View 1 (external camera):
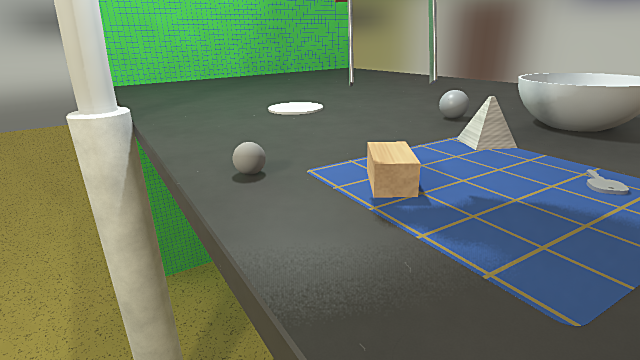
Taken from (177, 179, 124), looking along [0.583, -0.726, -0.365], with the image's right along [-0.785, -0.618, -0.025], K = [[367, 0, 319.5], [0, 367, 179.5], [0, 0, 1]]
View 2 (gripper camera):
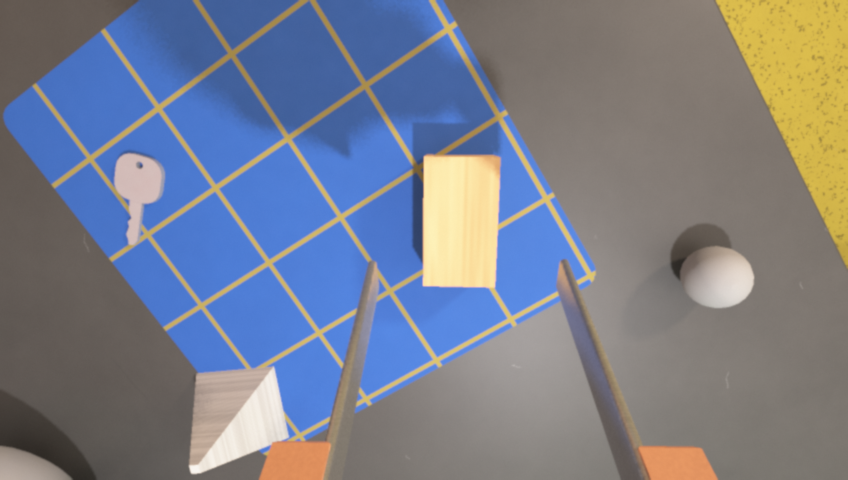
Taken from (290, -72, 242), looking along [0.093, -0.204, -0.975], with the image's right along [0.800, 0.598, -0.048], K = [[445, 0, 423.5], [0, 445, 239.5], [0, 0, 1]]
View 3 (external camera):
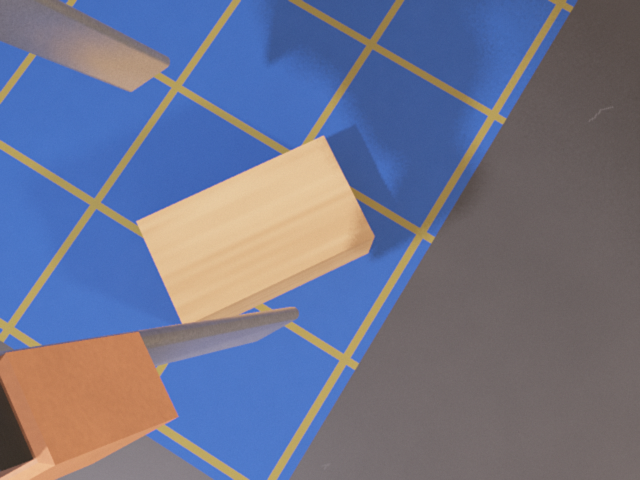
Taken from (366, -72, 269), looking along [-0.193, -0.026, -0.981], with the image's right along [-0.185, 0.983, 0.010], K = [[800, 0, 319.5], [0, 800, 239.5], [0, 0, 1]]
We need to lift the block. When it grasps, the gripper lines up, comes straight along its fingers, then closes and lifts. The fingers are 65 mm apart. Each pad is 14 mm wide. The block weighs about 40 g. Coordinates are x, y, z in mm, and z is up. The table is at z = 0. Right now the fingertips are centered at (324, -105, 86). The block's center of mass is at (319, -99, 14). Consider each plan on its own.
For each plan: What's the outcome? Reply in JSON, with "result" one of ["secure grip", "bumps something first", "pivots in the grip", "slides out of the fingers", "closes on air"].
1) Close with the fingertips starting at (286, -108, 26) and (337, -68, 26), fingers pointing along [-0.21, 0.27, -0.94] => {"result": "secure grip"}
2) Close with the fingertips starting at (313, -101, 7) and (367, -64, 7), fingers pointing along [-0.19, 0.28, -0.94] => {"result": "bumps something first"}
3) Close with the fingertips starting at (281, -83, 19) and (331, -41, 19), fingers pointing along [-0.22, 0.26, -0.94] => {"result": "slides out of the fingers"}
